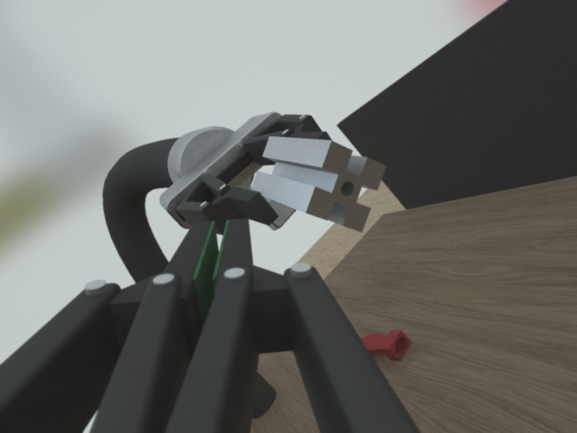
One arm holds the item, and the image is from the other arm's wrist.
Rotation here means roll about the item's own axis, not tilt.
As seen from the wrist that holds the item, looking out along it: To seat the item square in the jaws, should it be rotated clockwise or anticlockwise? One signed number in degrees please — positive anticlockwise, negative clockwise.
+30
